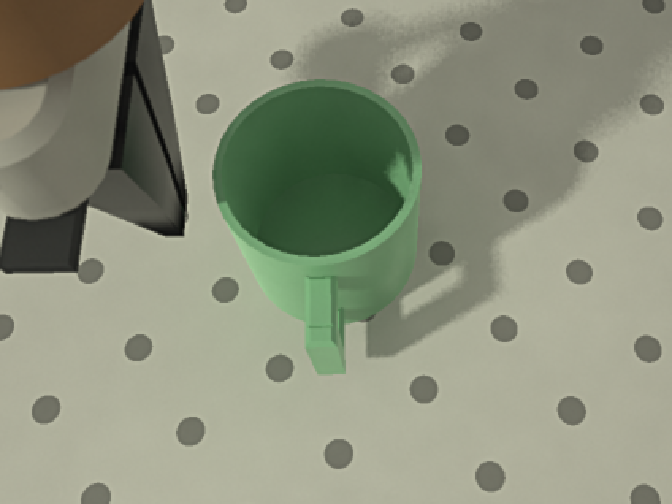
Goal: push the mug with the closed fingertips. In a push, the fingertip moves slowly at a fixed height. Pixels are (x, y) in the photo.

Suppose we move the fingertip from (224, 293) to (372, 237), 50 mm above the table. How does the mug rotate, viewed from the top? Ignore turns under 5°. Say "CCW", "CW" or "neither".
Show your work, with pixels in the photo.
In the photo, it goes mostly right.
The center of mass is at (327, 228). Projected to the push's height, it's at (324, 215).
The push's line passes below the center of mass.
Pushing right, below the center of mass, turns it counterclockwise.
Answer: CCW
